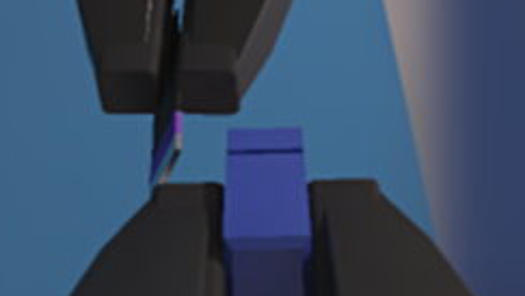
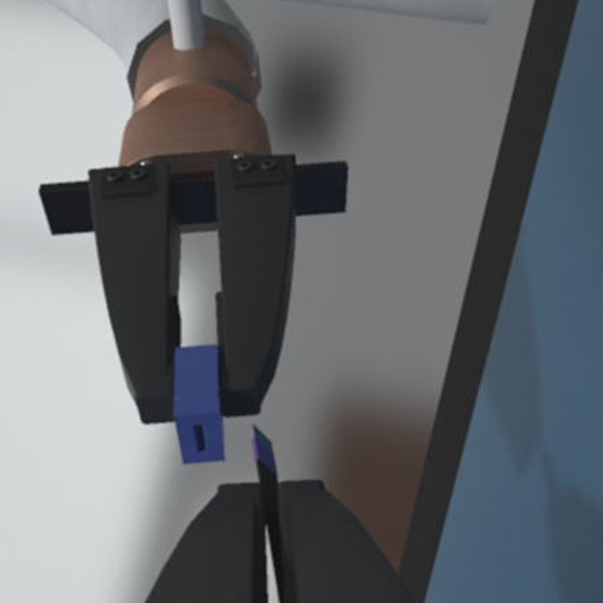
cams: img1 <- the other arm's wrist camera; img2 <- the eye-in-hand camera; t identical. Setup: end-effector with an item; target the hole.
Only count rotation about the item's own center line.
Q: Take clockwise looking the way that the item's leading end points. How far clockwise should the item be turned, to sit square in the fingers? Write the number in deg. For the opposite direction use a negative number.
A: 26

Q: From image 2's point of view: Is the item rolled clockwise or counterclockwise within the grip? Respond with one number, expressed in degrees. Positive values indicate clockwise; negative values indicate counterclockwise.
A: -26

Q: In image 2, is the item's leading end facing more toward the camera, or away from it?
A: Away
